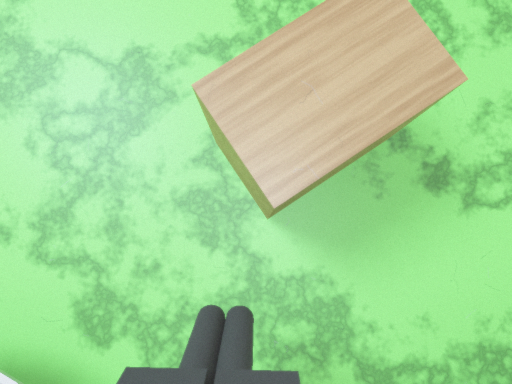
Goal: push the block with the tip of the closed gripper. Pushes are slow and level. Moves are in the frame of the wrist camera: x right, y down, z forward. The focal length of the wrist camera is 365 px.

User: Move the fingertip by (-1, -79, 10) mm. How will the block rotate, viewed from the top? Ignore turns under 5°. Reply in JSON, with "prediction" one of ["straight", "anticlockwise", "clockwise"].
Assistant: {"prediction": "clockwise"}

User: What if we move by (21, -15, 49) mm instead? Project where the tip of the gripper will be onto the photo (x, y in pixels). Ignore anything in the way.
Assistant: (277, 264)

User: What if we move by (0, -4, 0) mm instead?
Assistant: (225, 324)
